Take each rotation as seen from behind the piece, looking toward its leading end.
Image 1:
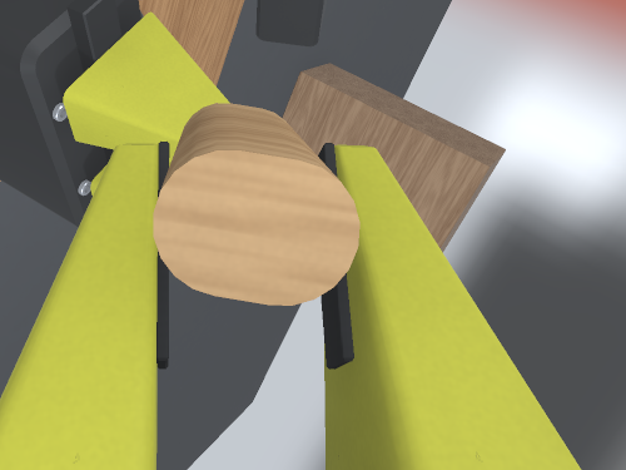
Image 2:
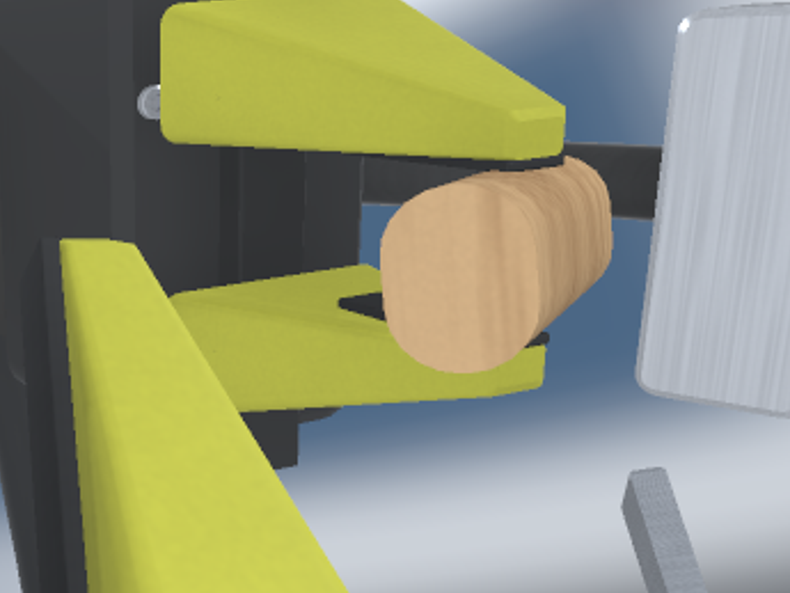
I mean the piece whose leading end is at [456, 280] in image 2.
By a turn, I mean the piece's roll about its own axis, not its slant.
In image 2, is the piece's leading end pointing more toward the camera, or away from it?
toward

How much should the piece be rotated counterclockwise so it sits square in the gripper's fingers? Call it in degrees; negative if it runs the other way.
8
